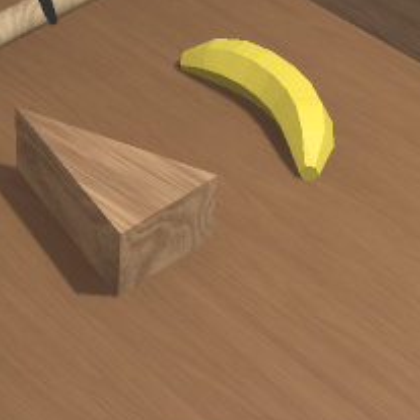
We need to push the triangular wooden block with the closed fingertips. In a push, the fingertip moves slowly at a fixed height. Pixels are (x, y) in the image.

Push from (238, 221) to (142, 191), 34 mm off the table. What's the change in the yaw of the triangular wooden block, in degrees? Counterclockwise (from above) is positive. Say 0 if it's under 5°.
0
